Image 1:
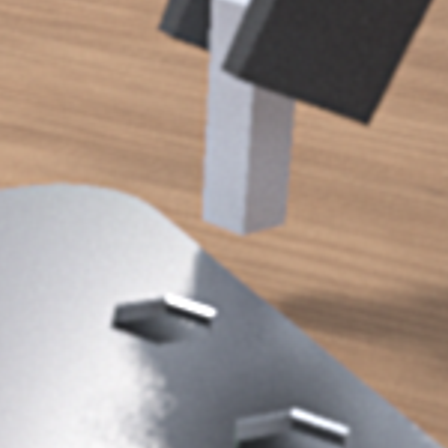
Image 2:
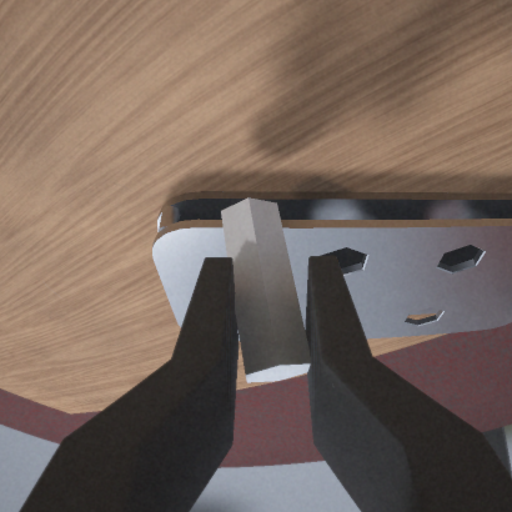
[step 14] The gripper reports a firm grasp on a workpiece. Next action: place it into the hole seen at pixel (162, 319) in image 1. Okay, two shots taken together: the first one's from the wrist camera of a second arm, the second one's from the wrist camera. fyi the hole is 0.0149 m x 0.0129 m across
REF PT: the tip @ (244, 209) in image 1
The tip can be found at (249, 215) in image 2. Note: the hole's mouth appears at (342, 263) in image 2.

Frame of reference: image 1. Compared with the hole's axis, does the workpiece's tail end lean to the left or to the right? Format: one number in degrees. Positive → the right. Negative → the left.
-1

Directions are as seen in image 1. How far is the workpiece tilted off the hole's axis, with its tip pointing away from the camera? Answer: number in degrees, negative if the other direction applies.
11

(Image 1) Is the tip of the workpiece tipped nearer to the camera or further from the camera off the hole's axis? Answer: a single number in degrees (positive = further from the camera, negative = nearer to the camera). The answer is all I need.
11

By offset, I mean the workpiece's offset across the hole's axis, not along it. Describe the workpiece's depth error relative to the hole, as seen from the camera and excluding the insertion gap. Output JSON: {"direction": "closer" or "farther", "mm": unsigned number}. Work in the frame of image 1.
{"direction": "farther", "mm": 33.7}

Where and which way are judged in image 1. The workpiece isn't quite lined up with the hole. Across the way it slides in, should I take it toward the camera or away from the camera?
toward
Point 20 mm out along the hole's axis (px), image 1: (170, 178)
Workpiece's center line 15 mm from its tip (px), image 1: (250, 120)
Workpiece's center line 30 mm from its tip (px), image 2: (273, 345)
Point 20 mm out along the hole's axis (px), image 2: (349, 329)
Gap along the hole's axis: 3.4 mm
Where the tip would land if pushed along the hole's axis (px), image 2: (250, 204)
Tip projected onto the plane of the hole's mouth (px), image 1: (242, 230)
